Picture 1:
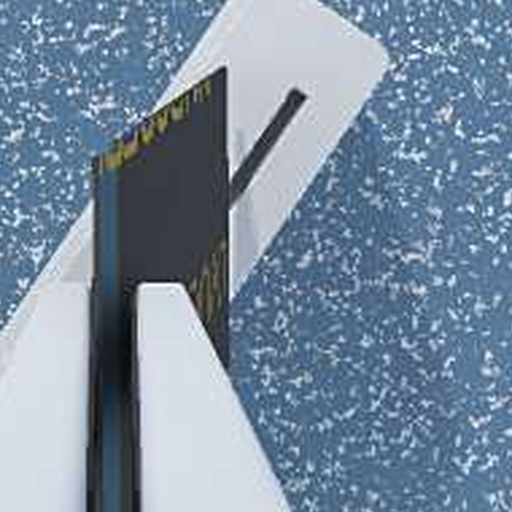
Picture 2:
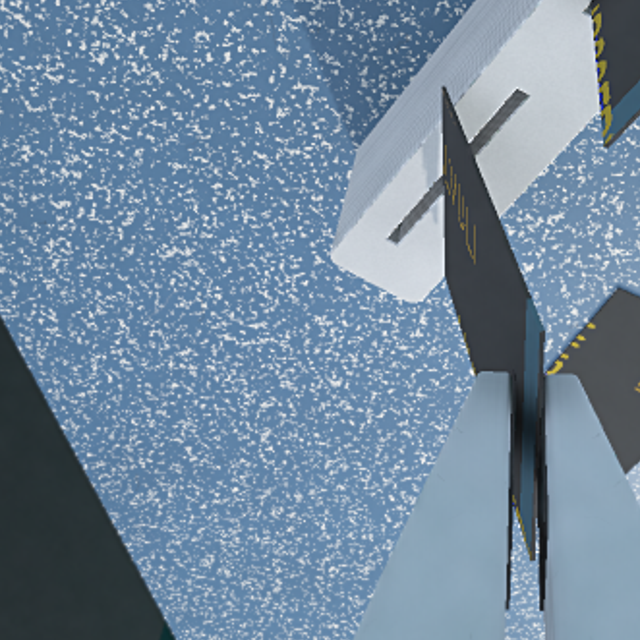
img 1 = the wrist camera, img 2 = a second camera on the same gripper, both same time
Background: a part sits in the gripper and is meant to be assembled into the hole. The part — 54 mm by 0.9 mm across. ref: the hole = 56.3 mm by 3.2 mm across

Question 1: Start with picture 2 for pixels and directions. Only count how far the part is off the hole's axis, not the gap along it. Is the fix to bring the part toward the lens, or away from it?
Toward the lens, 1.7 mm.
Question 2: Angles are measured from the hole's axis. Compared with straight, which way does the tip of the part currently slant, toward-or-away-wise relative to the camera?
Away from the camera
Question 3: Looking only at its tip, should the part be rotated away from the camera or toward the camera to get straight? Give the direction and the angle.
Toward the camera, 6°
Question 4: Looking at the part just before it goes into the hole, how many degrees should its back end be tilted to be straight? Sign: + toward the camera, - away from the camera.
-6°
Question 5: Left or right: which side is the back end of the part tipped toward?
Right
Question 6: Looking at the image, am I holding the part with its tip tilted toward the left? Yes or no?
Yes
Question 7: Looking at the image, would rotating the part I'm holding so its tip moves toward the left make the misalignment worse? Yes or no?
Yes
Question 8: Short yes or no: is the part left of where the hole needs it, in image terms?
Yes
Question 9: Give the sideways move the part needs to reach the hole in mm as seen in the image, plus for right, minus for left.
+1.7 mm
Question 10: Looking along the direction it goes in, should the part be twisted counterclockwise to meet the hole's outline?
No.
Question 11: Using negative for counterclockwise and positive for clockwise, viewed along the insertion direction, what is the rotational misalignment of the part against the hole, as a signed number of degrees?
-35°
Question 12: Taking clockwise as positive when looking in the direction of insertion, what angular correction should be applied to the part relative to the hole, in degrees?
35°
